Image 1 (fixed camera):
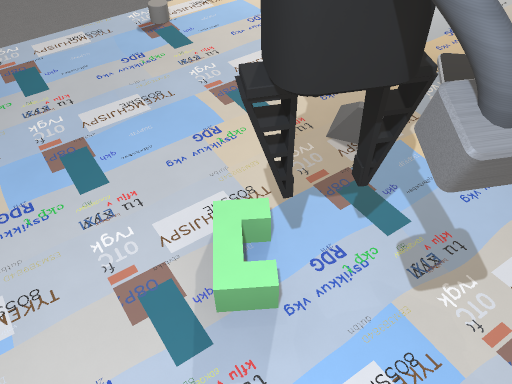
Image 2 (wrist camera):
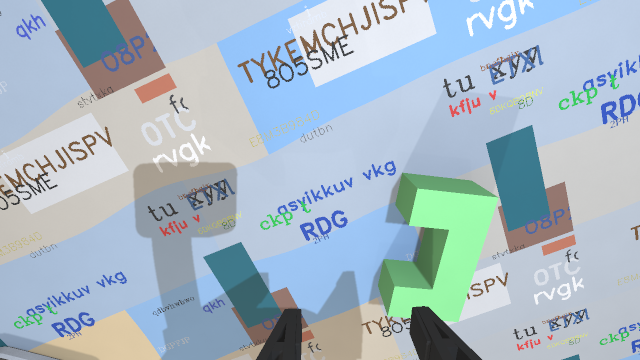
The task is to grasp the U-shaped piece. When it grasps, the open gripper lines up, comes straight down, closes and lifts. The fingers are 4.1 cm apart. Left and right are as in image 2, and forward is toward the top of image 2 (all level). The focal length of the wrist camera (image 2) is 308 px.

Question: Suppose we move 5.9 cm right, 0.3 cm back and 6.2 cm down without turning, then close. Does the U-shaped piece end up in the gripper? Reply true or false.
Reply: true
